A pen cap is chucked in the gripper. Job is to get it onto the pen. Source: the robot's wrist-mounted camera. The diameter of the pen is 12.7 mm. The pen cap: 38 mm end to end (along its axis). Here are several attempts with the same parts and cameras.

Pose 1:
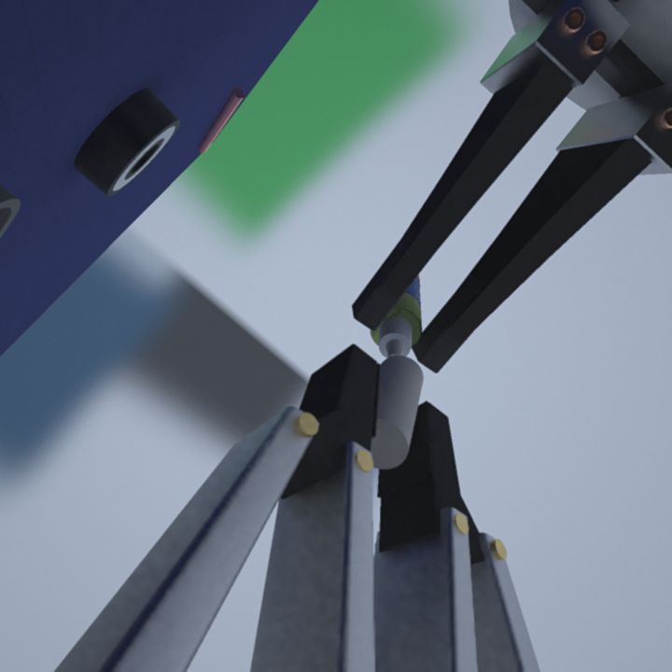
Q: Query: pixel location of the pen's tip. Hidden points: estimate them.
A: [393, 358]

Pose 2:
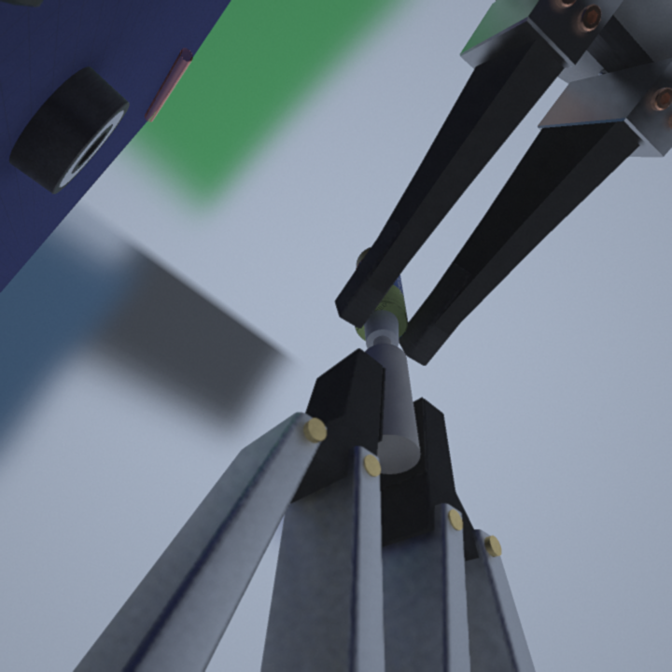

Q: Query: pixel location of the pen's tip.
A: [383, 356]

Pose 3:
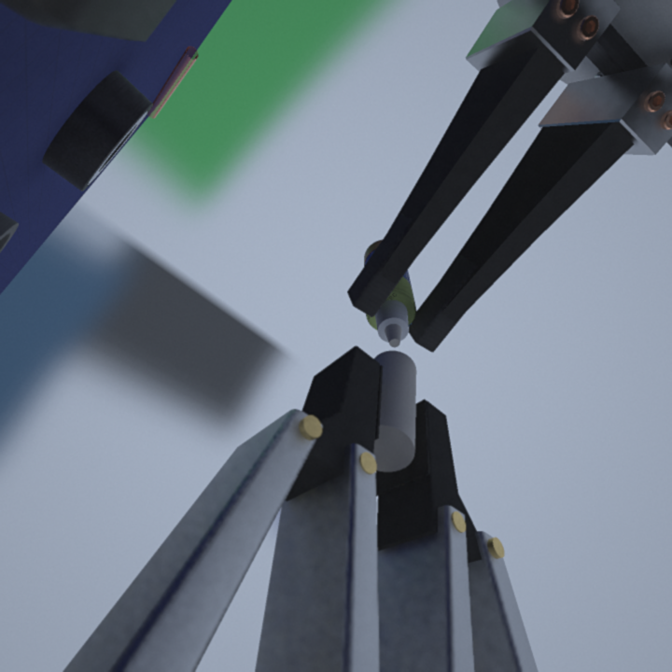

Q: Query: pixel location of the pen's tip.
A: [394, 343]

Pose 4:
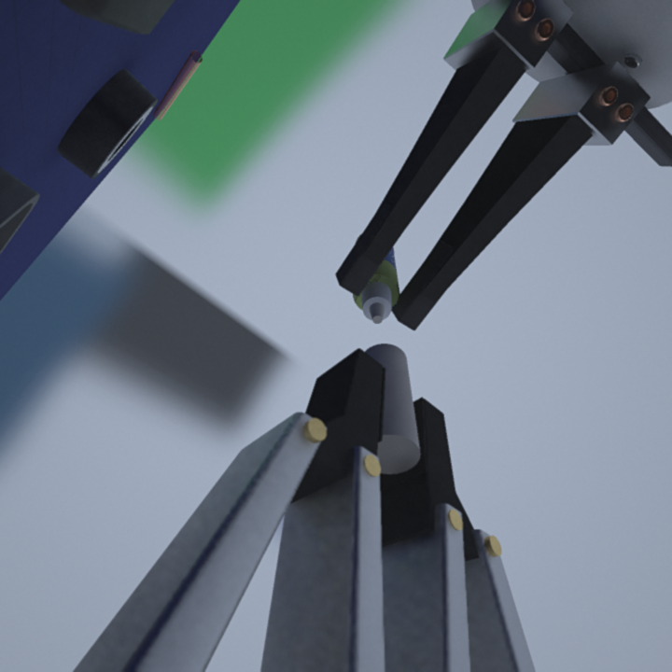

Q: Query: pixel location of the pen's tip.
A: [377, 319]

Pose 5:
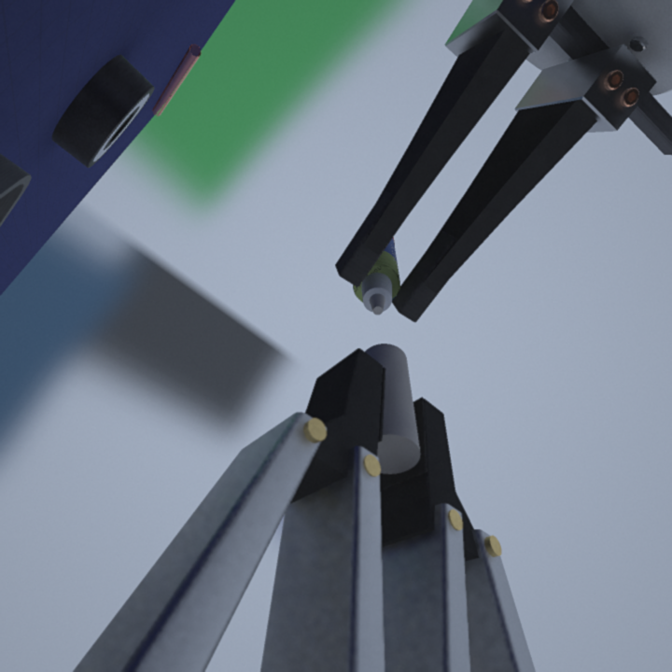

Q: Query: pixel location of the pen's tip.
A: [377, 310]

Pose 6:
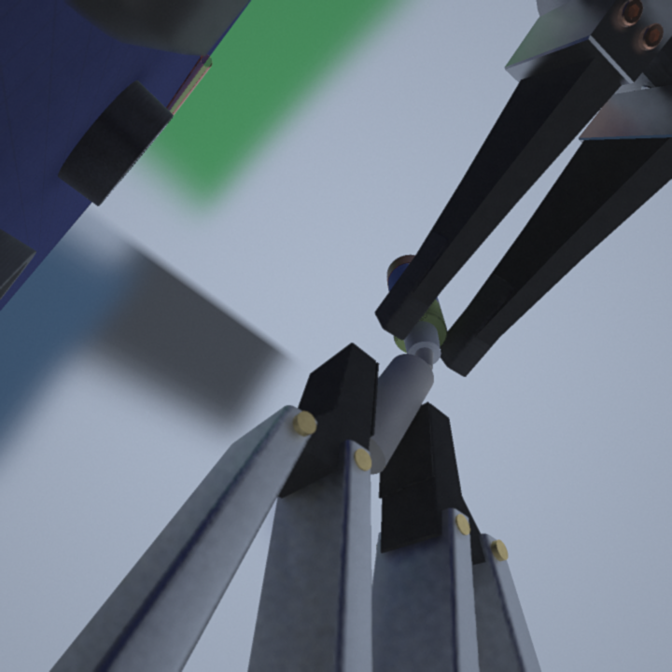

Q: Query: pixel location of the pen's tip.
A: [427, 368]

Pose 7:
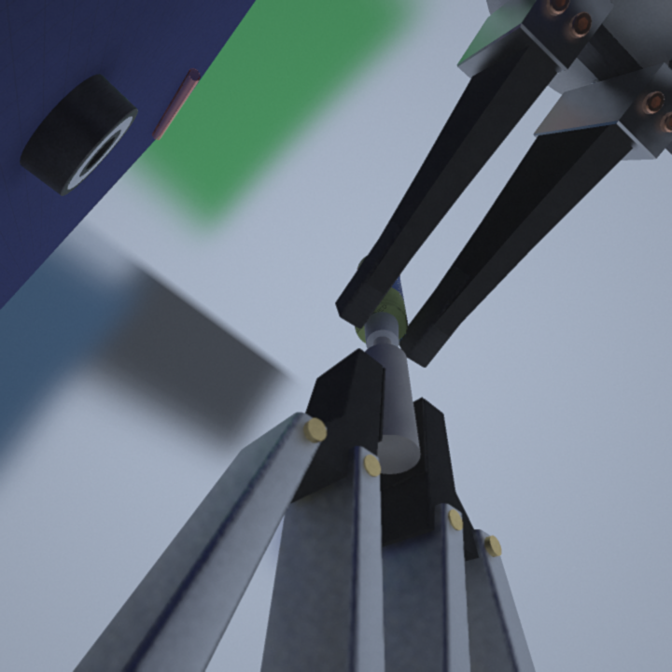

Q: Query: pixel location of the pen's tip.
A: [383, 356]

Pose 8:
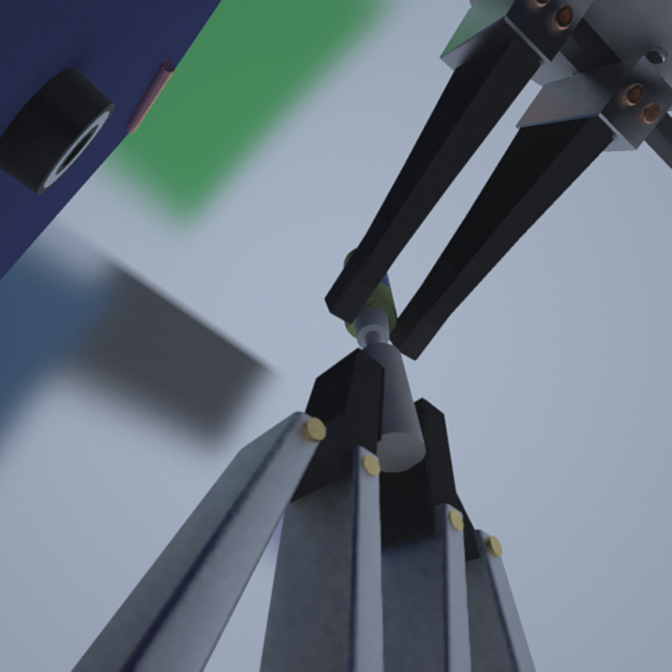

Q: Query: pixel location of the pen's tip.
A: [374, 351]
